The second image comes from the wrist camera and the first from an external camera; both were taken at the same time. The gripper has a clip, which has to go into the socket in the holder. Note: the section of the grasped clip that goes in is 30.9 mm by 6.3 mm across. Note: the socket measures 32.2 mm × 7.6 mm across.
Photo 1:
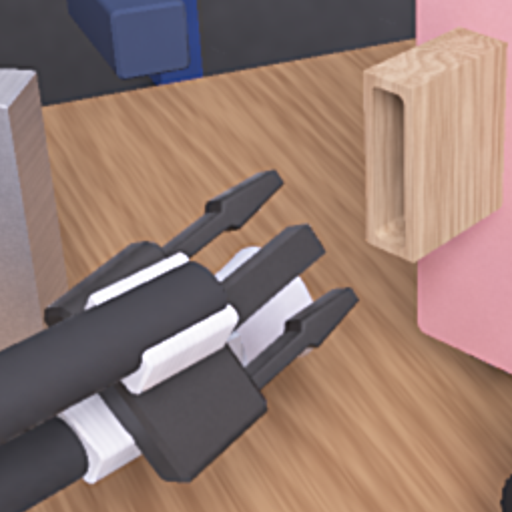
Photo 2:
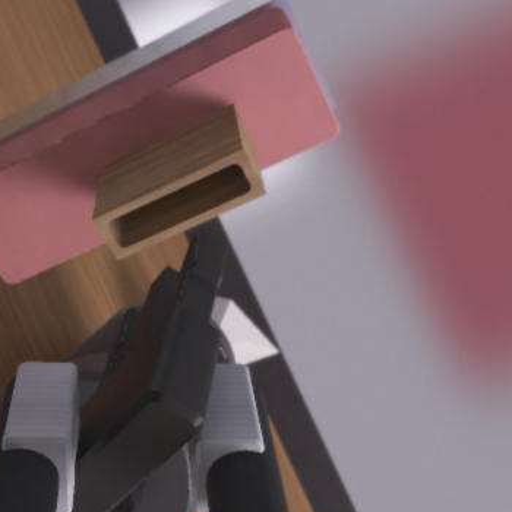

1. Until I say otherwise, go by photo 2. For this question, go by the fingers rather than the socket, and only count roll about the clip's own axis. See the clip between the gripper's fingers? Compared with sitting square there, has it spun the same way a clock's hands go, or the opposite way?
It has spun the same way as a clock's hands, by 30.8°.

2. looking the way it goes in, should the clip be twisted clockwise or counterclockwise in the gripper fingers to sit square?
counterclockwise

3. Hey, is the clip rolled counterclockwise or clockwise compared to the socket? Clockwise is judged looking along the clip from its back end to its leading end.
counterclockwise

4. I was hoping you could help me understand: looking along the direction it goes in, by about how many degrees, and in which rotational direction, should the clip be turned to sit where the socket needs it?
29.5° clockwise

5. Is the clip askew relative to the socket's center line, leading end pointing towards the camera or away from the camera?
towards

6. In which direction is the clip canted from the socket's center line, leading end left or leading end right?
right

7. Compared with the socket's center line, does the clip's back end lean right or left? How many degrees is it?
left, 11.0°

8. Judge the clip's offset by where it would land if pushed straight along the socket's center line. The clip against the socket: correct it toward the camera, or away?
toward the camera

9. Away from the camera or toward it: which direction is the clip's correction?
Toward the camera.
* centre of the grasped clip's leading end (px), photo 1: (308, 237)
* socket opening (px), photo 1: (388, 169)
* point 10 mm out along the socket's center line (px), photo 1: (352, 189)
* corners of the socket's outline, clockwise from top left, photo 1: (371, 84), (404, 96), (405, 250), (374, 236)
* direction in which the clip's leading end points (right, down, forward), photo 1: [0.56, -0.57, 0.61]
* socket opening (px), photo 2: (178, 207)
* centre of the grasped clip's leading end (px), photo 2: (173, 282)
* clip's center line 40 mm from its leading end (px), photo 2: (122, 447)
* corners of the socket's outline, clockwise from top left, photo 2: (104, 223), (238, 161), (253, 190), (121, 250)
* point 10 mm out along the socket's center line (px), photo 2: (178, 229)
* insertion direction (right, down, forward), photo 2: [0.04, -0.44, 0.90]
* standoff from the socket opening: 24.2 mm
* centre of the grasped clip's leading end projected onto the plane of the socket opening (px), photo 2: (173, 221)
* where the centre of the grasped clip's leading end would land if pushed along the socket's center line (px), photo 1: (400, 185)
